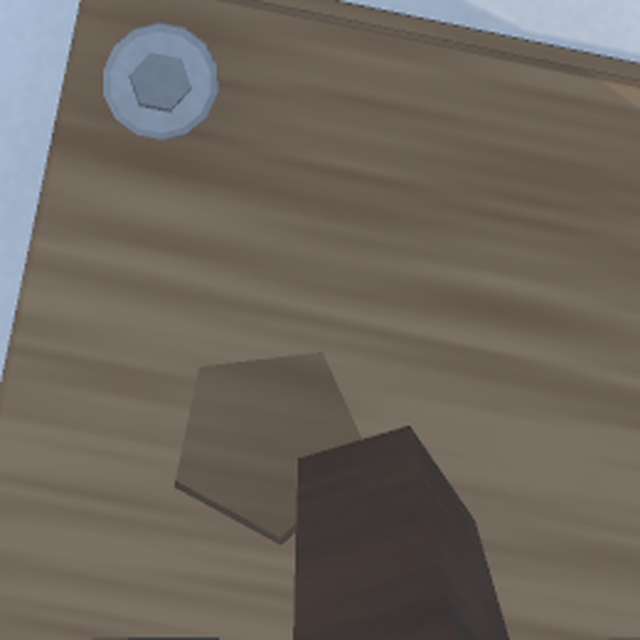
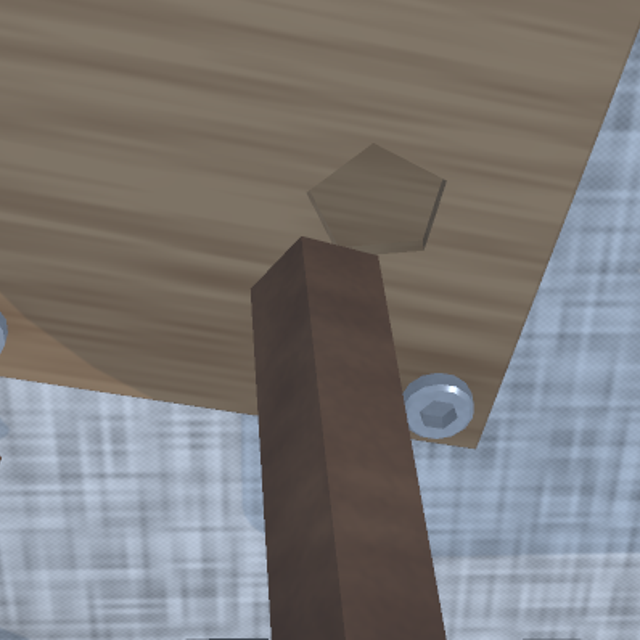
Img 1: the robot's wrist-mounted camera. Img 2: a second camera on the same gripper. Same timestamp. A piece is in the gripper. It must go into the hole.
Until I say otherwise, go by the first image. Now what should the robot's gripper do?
Tilt the piece's tail end 2 degrees to the right and 3 degrees away from the viewer, pivoting on its tip. Turn it 10 degrees clockwise, as seen from its tail end. Move the piece 5.0 mm to the left and 1.8 mm toward the viewer. Then push it straight in.

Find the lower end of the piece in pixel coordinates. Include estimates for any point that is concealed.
(376, 515)

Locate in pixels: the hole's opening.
(270, 442)

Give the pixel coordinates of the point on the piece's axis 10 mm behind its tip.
(382, 567)

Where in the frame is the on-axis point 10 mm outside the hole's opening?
(276, 492)

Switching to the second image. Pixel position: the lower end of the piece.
(319, 283)

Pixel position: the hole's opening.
(378, 205)

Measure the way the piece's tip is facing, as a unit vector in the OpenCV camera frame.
[-0.10, -0.59, 0.80]

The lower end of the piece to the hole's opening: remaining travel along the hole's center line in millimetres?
12.0 mm

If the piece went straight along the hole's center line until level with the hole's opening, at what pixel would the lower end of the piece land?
(315, 197)

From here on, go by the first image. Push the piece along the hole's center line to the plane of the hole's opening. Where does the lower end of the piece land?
(359, 454)

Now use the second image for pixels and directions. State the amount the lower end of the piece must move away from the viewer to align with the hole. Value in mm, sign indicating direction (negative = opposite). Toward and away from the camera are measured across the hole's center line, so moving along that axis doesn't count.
+1.3

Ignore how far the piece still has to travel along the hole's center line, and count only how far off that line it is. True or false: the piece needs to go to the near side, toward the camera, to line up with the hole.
False

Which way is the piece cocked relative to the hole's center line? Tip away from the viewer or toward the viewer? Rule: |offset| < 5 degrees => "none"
none
